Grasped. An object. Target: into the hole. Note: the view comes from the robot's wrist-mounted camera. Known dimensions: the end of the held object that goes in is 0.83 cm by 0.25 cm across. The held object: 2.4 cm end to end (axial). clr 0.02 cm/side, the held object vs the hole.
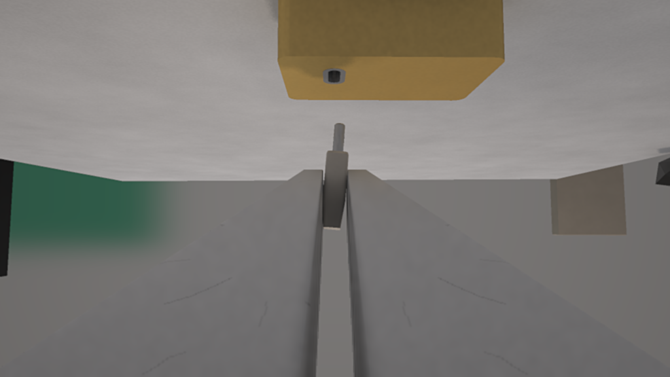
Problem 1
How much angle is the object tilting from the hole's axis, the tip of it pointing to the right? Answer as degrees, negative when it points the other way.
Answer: 4
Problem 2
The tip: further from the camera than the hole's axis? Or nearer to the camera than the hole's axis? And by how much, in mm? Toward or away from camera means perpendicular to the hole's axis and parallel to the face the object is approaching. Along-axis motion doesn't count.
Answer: Further, 2 mm
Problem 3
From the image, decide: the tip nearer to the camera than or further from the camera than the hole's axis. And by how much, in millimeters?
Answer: Further, 2 mm
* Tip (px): [339, 127]
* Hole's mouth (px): [334, 76]
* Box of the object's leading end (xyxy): [334, 122, 345, 132]
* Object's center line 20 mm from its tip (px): [333, 210]
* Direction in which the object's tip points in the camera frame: [0.08, -0.99, 0.14]
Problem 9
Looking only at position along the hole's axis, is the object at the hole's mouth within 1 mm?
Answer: No
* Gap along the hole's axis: 12 mm
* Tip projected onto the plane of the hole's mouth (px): [339, 79]
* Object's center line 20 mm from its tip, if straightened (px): [339, 211]
